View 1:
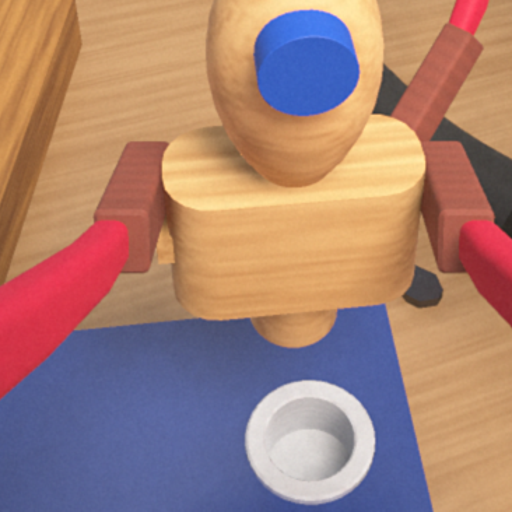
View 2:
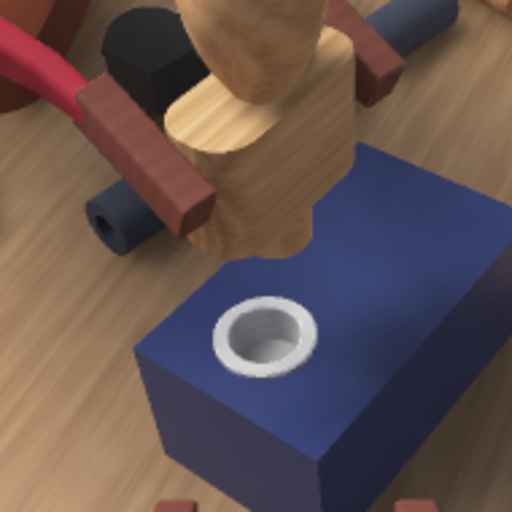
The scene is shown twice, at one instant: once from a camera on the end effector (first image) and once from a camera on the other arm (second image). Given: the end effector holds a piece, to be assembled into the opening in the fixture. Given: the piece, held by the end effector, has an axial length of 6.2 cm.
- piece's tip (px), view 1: x=293, y=312
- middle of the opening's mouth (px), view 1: x=310, y=436
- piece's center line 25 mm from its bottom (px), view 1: x=293, y=183
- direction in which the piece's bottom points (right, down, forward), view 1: [0.00, 0.81, 0.59]
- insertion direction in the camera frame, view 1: [0.00, 0.80, 0.60]
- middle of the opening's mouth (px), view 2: x=265, y=334
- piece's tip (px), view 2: x=276, y=234
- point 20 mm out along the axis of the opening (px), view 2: x=254, y=256
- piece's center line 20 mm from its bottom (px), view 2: x=266, y=135
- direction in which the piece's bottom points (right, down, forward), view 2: [0.05, 0.61, 0.79]
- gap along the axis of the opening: 25.3 mm
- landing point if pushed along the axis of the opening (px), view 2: x=287, y=335
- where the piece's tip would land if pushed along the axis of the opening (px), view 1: x=293, y=415
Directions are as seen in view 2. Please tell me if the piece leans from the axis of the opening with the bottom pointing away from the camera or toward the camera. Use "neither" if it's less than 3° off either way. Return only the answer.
neither
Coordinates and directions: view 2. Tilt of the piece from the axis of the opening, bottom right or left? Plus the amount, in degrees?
0°
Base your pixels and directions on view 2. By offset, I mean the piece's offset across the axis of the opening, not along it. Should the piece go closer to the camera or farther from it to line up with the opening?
Farther
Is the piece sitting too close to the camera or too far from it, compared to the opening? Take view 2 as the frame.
Too close
